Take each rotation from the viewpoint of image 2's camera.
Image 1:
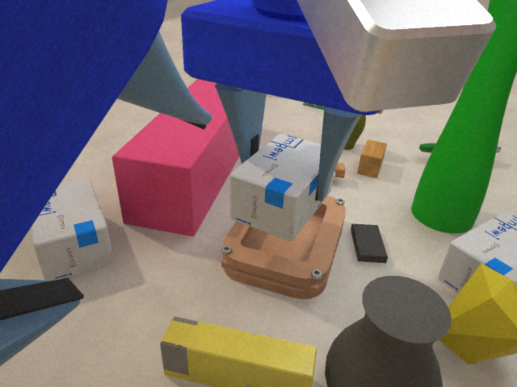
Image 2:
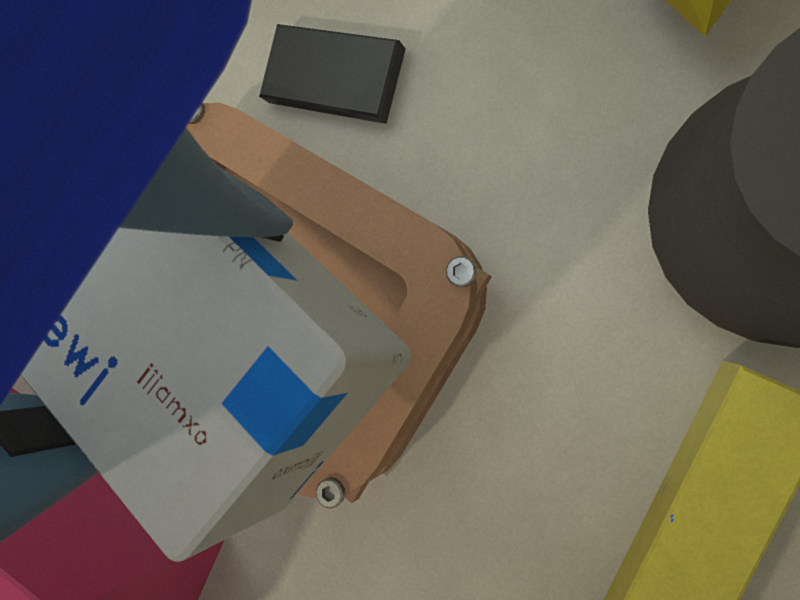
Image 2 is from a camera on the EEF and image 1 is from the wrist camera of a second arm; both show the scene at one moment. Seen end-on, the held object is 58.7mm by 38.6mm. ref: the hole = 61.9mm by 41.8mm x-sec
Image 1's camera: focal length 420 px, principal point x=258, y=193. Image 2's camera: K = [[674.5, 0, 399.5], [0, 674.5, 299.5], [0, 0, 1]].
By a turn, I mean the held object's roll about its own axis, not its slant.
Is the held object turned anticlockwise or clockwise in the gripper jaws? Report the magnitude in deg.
3 degrees clockwise
